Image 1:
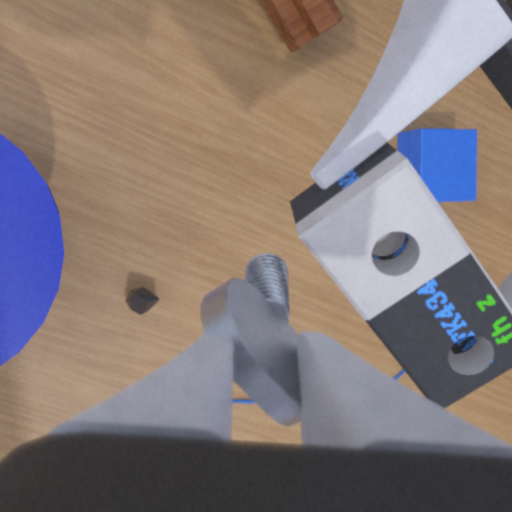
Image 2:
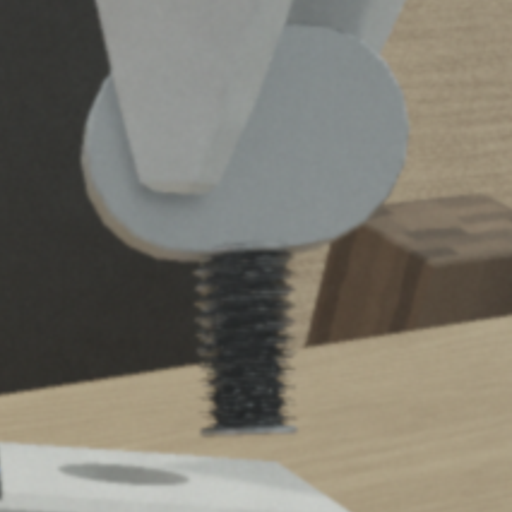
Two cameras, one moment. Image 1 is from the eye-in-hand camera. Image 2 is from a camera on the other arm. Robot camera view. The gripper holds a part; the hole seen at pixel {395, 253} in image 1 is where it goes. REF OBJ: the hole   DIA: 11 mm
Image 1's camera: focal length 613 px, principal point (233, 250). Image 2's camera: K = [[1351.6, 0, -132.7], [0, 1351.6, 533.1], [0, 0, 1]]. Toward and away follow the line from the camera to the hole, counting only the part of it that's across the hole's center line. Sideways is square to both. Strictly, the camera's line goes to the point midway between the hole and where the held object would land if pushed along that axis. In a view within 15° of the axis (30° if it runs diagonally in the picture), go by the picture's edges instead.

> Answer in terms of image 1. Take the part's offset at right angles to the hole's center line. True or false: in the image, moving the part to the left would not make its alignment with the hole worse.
False

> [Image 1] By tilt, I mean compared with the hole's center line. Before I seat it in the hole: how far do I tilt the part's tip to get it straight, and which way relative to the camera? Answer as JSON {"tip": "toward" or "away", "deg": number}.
{"tip": "away", "deg": 8.5}

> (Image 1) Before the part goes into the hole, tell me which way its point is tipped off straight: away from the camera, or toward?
Toward

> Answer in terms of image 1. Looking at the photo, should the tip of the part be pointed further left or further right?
It should be pointed further left.

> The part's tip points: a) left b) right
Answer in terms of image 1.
b

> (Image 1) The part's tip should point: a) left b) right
a
